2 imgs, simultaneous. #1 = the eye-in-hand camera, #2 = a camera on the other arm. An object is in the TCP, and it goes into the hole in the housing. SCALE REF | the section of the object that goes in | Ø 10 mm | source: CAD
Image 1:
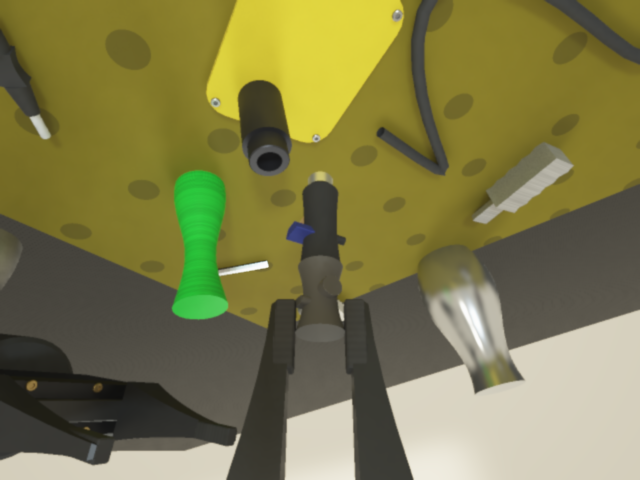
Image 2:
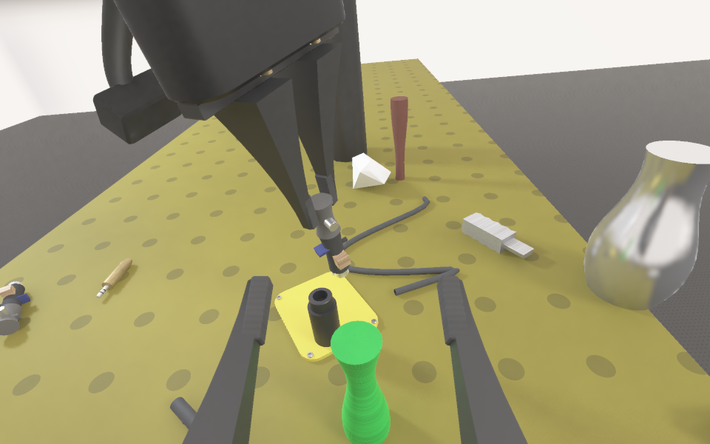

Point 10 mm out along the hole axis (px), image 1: (272, 179)
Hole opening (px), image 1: (269, 161)
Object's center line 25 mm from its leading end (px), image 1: (320, 229)
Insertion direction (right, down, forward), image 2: [0.08, 0.83, 0.55]
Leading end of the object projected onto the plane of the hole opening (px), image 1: (317, 167)
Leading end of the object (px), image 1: (320, 180)
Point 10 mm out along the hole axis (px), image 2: (318, 284)
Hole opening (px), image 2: (320, 295)
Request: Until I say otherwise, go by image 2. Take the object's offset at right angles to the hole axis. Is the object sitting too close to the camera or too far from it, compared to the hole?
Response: Too far
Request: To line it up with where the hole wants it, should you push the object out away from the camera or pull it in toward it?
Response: Pull in
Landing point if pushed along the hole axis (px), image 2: (342, 280)
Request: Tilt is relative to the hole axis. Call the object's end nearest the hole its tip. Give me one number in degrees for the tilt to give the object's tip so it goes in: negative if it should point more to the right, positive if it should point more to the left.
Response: +7°
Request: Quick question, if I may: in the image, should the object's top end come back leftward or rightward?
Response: It should come back 7° rightward.
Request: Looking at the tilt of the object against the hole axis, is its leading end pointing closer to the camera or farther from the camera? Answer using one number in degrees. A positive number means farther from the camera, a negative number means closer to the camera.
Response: 8
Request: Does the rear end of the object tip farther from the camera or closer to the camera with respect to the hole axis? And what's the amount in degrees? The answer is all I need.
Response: 8 degrees closer
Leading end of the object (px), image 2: (341, 272)
